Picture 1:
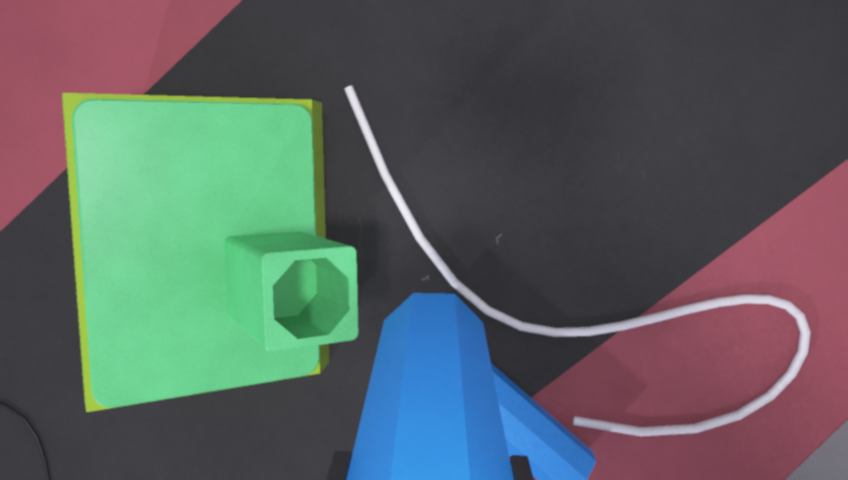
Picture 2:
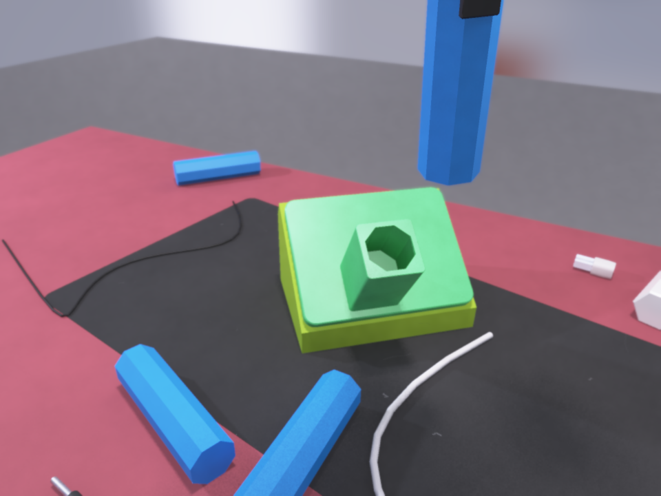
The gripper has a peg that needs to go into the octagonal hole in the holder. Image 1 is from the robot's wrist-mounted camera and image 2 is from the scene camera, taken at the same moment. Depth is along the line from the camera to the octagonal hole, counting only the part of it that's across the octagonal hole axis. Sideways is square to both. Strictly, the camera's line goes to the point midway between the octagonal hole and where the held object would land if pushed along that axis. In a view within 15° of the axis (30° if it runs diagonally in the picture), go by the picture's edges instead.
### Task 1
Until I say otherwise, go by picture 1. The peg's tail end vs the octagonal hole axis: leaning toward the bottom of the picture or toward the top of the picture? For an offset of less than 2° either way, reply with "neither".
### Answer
down

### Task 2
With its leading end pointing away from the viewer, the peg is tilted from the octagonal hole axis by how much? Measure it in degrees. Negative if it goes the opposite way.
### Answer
23

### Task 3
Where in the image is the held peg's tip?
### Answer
[433, 340]

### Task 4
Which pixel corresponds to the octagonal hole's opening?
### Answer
[312, 298]

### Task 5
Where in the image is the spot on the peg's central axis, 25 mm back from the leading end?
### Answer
[432, 377]

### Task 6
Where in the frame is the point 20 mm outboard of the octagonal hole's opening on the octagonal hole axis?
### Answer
[330, 308]

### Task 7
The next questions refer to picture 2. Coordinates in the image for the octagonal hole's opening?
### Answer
[390, 247]

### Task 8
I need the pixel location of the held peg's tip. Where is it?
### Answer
[448, 170]

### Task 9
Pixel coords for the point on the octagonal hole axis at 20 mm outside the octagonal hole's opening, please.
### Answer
[398, 233]

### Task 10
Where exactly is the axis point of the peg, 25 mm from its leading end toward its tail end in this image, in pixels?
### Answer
[453, 120]

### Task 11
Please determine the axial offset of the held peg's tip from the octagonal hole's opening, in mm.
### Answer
90.7

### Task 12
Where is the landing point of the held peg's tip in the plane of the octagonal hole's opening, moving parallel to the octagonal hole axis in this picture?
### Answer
[398, 251]

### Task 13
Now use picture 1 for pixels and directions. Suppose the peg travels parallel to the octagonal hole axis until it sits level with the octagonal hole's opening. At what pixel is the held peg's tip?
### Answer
[319, 286]

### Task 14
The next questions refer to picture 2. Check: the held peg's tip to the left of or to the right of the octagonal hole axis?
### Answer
right

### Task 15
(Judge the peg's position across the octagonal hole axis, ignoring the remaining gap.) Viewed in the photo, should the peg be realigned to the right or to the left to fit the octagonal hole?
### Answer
Left

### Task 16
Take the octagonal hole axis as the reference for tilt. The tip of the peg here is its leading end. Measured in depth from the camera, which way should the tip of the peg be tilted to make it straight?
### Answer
Away from the camera

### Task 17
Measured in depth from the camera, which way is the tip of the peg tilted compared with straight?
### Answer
Toward the camera
